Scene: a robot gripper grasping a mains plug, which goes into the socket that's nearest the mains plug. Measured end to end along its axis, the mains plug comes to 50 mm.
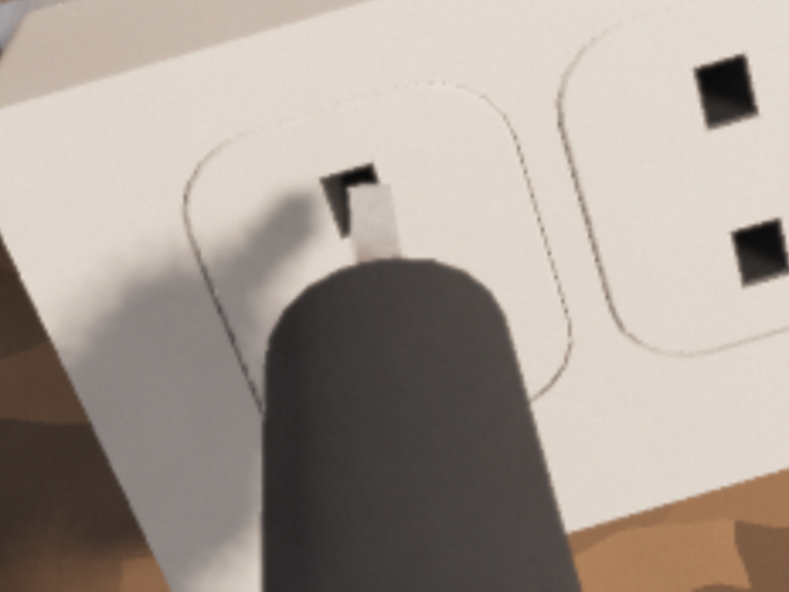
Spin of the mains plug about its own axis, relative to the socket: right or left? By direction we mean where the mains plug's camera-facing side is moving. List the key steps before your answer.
Across its tip, its midline runs from (351, 307) to (391, 303)
Matched to the socket, that would run from (352, 311) to (390, 299)
So it's rolled about 15° right
=> Right

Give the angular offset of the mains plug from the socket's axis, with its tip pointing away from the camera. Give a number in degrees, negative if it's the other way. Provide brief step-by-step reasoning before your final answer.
If it were straight, the mains plug would be seen about 42° from end-on
It's seen about 41° from end-on
Its rear end leans 42 - 41 = 1° closer to the camera, so its tip points farther from the camera
=> 1

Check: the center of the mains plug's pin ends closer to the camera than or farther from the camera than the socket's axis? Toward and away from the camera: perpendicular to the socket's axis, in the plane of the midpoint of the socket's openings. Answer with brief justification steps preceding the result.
Tip at (371, 305), socket at (384, 280)
Gap along the axis ≈ 10.1 mm
Pushed straight in, it lands at (367, 236)
Its miss has a component of 45.9 px closer to the camera
Scale that way ≈ 7.57 px/mm
Offset = 45.9 / 7.57 = 6.1 mm
=> Closer
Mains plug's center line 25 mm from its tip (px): (398, 535)
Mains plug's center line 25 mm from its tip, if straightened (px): (387, 544)
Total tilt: 3°
